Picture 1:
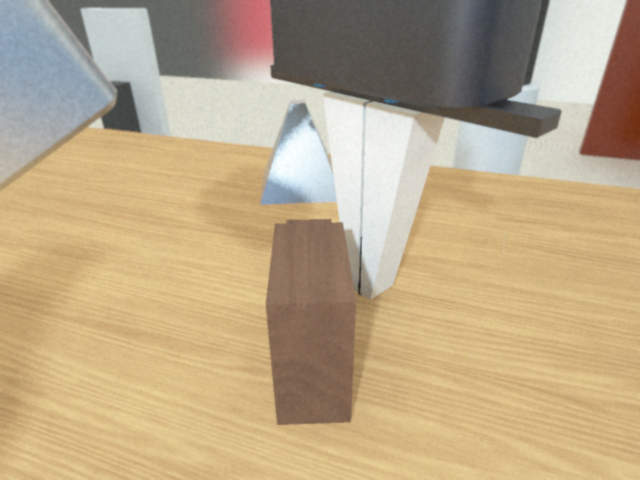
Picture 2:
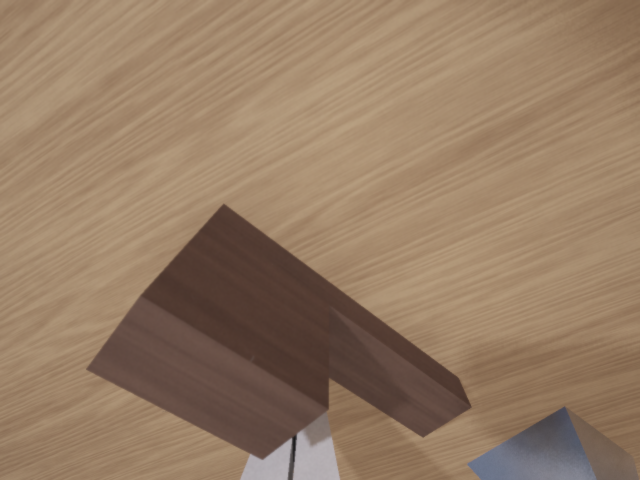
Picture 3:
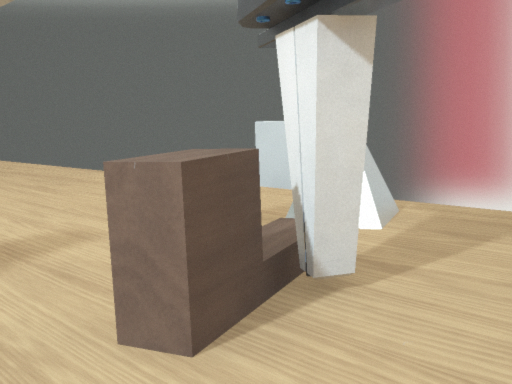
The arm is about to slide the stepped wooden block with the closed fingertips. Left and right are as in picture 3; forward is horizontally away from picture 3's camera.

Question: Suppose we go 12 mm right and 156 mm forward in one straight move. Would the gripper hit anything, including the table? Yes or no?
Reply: Yes
